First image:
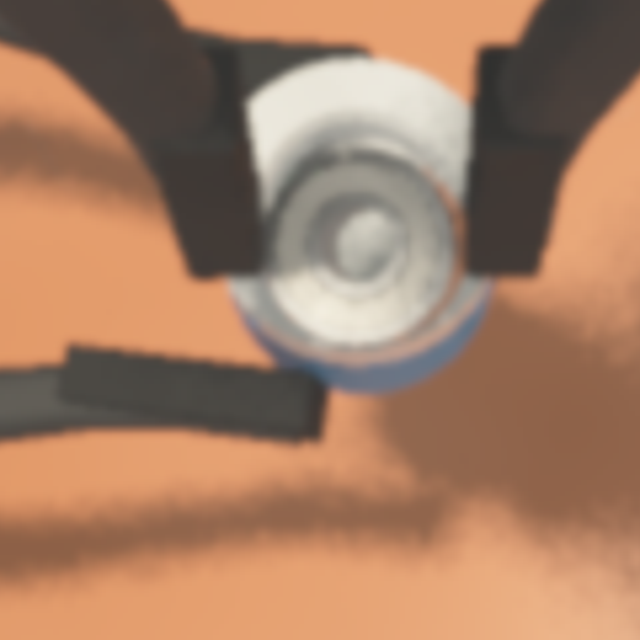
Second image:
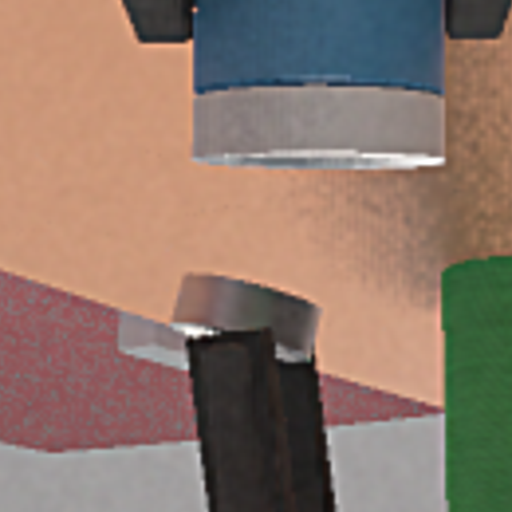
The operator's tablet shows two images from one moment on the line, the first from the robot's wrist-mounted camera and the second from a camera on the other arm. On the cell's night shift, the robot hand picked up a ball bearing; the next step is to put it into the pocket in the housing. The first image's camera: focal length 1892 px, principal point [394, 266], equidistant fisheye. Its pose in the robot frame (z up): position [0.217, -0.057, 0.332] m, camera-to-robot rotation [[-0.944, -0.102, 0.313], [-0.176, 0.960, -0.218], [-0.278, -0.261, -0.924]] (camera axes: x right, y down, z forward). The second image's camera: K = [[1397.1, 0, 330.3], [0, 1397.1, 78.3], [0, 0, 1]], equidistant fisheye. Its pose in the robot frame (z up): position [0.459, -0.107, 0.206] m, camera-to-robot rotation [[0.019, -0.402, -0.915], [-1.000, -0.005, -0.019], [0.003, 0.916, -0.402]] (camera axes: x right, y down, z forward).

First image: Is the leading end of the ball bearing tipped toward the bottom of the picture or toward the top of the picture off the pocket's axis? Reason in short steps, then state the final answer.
Leading end at [373, 248]
10 mm back along its center line: [349, 245]
If it were straight, that would be at [372, 223]
The difference has a component of 20.4 px toward the bottom of the picture
At about 10.26 px/mm, that's 20.4 / 10.26 = 2.0 mm
Its back end leans asin(2.0 / 10) = 12° that way, so its leading end points toward the top of the picture
So: up
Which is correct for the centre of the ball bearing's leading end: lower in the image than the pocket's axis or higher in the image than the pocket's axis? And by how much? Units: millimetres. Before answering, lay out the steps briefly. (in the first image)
Leading end at [373, 248], pocket at [356, 202]
Gap along the axis ≈ 17.6 mm
Pushed straight in, it lands at [374, 285]
Its miss has a component of 82.3 px toward the bottom of the picture
Scale that way ≈ 8.89 px/mm
Offset = 82.3 / 8.89 = 9.3 mm
So: 9.3 mm lower
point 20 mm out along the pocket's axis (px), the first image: [352, 152]
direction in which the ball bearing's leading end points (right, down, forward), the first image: [0.22, 0.02, 0.98]
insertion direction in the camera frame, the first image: [0.00, 0.22, 0.98]
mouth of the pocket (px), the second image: [318, 161]
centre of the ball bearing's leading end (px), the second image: [252, 293]
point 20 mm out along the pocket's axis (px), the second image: [318, 313]
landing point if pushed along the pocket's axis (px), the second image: [253, 163]
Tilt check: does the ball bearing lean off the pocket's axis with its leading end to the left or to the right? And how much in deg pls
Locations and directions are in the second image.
14° right
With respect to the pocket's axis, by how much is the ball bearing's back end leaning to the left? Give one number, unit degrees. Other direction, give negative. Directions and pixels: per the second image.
14
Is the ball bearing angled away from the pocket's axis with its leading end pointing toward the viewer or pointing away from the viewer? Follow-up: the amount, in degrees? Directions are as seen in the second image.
11° away
